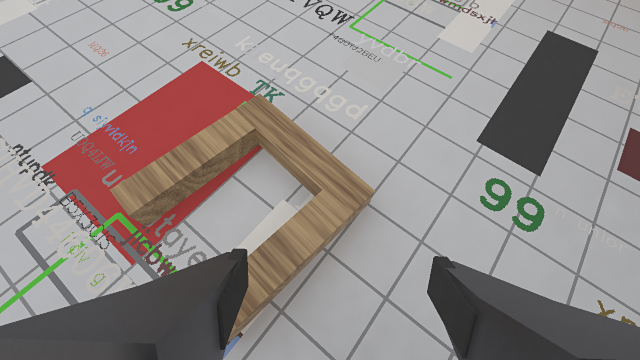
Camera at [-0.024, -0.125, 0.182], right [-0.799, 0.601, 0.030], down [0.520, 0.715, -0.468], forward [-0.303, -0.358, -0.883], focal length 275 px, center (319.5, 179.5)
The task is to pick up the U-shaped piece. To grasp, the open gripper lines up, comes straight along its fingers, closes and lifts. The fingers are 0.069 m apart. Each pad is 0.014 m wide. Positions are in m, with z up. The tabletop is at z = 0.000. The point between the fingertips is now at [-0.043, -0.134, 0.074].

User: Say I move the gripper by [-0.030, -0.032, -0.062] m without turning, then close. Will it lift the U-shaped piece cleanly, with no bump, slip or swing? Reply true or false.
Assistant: false

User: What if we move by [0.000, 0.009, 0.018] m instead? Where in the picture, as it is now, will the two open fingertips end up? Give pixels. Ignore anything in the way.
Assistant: [251, 280] and [472, 288]

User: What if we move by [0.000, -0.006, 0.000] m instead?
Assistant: [239, 253] and [417, 260]

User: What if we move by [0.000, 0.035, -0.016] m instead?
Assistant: [303, 351] and [482, 358]

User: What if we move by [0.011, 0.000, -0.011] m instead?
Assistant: [230, 289] and [401, 295]
